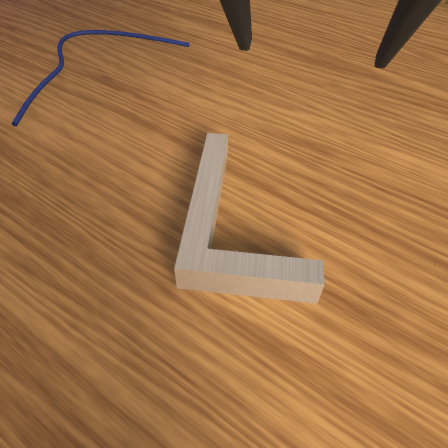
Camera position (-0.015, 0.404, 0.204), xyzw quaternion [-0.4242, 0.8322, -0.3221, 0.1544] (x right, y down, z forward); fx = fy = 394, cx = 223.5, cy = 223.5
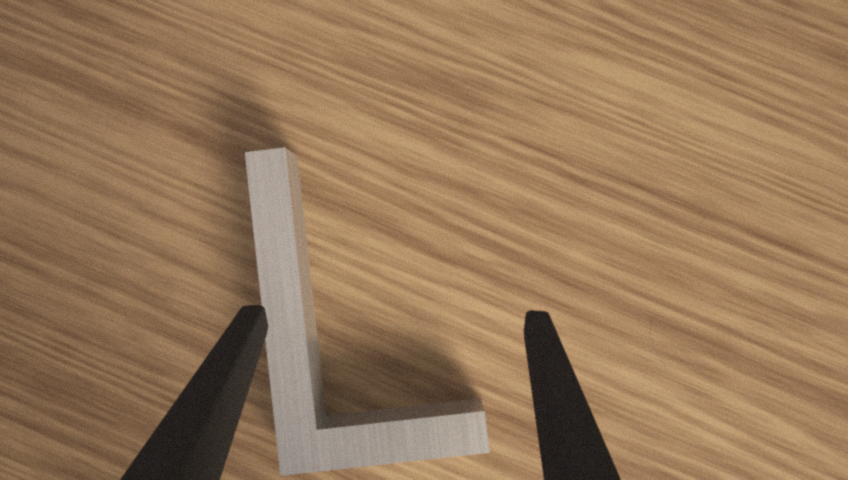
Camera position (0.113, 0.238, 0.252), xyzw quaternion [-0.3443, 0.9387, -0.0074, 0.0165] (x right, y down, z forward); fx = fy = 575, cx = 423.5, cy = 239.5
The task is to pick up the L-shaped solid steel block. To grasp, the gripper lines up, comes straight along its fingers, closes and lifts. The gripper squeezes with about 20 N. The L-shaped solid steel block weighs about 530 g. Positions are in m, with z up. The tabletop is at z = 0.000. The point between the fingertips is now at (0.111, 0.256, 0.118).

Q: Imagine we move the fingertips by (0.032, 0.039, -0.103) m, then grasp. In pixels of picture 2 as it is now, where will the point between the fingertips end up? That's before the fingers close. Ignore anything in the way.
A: (293, 313)

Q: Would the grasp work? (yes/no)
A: yes

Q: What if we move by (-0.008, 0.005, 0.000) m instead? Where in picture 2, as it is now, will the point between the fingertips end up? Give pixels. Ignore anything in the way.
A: (407, 359)
